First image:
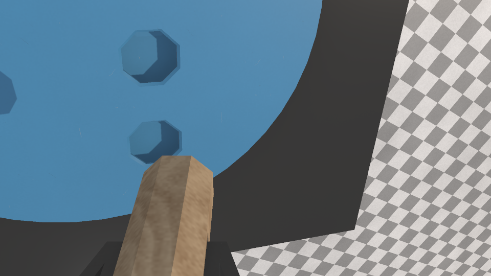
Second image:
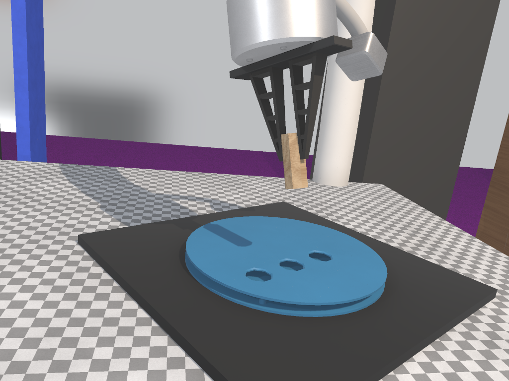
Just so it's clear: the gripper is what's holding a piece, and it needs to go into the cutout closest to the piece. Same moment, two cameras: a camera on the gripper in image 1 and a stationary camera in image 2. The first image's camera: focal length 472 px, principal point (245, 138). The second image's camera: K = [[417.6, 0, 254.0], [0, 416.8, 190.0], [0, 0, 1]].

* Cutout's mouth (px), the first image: (150, 58)
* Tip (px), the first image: (179, 183)
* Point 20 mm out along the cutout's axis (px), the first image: (158, 83)
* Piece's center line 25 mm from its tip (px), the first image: (165, 259)
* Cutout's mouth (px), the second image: (291, 264)
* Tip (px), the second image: (296, 187)
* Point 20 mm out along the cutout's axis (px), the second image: (294, 241)
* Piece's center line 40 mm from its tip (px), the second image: (292, 136)
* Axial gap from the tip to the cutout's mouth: 65.5 mm
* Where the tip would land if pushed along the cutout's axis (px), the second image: (285, 265)
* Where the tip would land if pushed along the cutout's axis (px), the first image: (147, 73)
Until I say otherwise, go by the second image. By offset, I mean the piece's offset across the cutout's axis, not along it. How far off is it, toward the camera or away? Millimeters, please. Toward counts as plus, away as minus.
+3.4 mm
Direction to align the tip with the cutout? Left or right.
Right
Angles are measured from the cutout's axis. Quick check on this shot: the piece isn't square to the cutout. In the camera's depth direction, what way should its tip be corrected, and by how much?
Away from the camera, 11°
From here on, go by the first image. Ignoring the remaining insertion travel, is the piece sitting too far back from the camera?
Yes.
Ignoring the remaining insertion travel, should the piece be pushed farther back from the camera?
No.
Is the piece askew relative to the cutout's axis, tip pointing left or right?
Right
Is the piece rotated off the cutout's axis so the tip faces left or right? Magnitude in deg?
Right, 16°
